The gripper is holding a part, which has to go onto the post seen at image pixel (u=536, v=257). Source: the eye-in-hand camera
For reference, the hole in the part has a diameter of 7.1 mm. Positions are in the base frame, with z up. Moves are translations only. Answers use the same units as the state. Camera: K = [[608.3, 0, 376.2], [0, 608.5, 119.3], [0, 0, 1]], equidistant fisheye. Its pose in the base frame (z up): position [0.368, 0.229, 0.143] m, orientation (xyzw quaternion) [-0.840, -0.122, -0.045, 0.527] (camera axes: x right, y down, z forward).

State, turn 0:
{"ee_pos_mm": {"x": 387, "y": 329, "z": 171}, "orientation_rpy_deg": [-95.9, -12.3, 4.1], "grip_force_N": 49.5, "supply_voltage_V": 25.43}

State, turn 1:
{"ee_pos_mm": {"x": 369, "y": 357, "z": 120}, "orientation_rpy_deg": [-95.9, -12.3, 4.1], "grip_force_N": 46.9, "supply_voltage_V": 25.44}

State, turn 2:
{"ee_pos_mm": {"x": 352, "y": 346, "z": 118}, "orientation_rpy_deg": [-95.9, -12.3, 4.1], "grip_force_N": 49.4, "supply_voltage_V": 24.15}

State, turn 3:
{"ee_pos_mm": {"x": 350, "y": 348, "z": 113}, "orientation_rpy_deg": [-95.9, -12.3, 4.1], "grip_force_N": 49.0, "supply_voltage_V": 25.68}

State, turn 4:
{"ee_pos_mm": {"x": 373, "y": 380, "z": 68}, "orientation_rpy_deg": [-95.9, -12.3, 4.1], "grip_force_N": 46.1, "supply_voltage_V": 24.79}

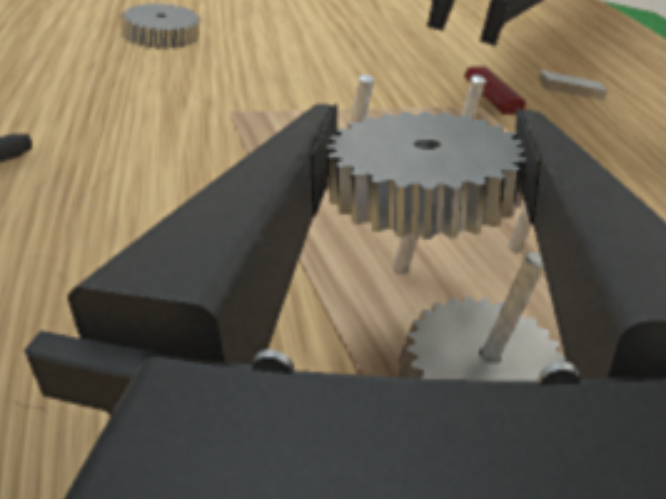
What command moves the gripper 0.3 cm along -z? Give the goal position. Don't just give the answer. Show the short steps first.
Now at {"x": 373, "y": 380, "z": 68}
Move by {"x": 0, "y": 0, "z": -3}
x: 373 + 0 = 373
y: 380 + 0 = 380
z: 68 - 3 = 65
Answer: {"x": 373, "y": 380, "z": 65}

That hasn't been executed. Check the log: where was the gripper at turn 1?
{"x": 369, "y": 357, "z": 120}
